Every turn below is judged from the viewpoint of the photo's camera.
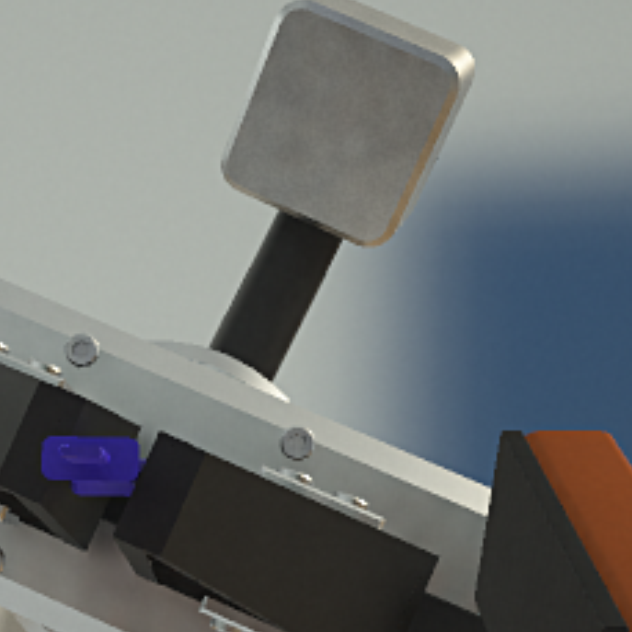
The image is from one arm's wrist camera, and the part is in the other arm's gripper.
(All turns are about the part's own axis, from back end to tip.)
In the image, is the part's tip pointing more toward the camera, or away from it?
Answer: toward
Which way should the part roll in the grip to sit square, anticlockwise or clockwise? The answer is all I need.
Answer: clockwise
